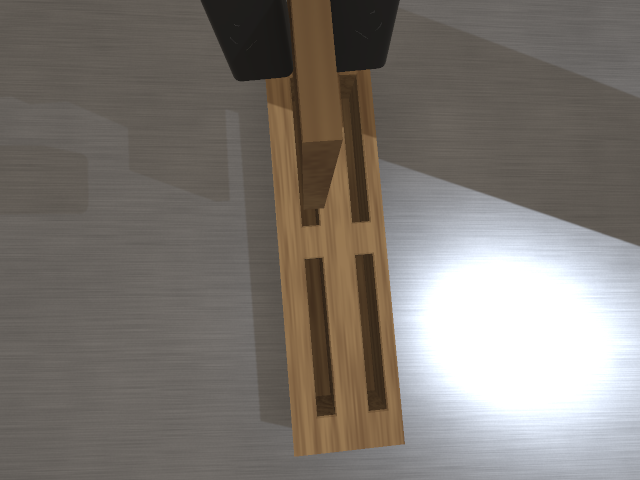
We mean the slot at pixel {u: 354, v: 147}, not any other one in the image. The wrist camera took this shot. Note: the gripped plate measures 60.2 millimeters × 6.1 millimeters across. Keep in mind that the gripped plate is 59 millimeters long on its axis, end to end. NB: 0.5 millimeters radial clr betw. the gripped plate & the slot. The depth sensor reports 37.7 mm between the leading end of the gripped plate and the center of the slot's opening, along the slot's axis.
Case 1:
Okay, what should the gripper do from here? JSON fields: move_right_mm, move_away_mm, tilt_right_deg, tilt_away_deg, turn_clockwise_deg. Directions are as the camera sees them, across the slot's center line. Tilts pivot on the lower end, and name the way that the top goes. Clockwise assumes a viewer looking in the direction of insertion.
{"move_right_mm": 19.6, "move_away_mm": 6.5, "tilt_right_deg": 2, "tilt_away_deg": -1, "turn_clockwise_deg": 0}
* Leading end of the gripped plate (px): (305, 112)
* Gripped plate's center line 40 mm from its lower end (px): (306, 29)
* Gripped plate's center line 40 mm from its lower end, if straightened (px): (309, 35)
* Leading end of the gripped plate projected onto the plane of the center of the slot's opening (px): (303, 149)
